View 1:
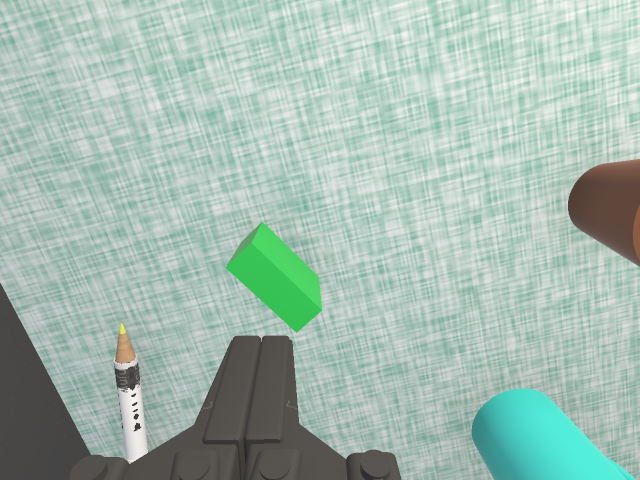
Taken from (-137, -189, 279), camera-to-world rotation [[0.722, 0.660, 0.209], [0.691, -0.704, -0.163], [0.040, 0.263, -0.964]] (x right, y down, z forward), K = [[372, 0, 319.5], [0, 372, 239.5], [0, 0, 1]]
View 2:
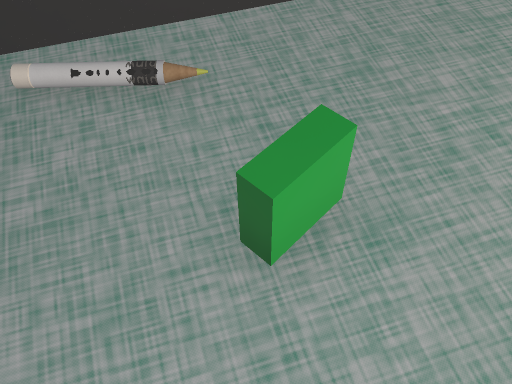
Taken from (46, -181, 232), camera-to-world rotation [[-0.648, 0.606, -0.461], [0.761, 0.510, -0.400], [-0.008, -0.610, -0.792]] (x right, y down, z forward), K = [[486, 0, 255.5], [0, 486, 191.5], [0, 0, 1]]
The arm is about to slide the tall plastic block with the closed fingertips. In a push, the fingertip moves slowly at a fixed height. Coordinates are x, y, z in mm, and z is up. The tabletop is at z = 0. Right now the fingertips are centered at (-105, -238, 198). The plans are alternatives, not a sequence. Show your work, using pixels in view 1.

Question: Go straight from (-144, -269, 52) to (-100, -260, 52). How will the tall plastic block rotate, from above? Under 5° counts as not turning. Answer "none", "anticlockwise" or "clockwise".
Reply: Center of mass: (278, 272)
Path: (207, 226) to (270, 262)
Looking along the push, its line passes 11 mm left of the center of mass.
Pushing on the left turns it clockwise.
Answer: clockwise

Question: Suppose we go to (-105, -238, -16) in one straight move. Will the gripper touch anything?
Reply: Path of the gripper's tip: (263, 375) to (291, 212)
Height above the table: 198 mm to -16 mm
After 165 mm, a finger hits the tall plastic block at (265, 256).
Answer: Yes.
